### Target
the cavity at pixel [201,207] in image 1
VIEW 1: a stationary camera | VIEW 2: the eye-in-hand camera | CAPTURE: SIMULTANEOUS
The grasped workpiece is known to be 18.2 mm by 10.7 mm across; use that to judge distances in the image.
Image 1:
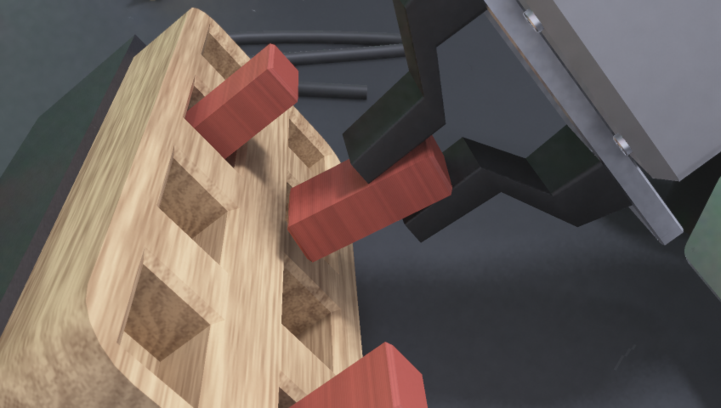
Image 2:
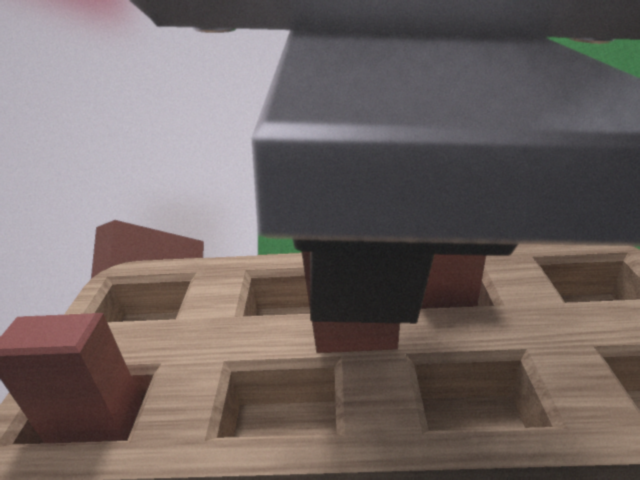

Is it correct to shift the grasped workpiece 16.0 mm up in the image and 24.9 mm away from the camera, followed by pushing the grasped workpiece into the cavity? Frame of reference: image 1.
No. That move goes the wrong way. Tilt the grasped workpiece's tail end 10° up in the image and 3° towards the camera, pivoting on its tip. Shift the grasped workpiece 16.0 mm up in the image and 24.9 mm towards the camera. Then guide it straight in.
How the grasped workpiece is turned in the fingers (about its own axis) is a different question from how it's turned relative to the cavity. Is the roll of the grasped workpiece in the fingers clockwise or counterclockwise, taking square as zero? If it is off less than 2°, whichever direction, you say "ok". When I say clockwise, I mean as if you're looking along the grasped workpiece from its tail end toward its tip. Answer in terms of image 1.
ok
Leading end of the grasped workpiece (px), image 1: (298, 226)
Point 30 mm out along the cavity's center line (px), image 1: (312, 120)
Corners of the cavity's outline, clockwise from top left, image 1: (179, 153), (233, 206), (225, 265), (164, 207)
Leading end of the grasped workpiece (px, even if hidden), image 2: (355, 333)
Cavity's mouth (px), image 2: (288, 289)
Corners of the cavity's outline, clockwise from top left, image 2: (250, 273), (331, 269), (332, 308), (241, 312)
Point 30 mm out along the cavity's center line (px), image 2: (277, 196)
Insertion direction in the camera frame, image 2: [0.06, 0.83, 0.55]
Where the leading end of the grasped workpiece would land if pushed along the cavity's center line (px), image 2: (355, 350)
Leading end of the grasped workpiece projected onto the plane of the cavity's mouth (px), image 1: (279, 239)
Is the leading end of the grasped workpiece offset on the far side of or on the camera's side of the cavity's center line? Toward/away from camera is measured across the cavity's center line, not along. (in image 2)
Camera's side
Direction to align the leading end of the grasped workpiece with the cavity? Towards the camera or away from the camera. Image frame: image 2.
Away
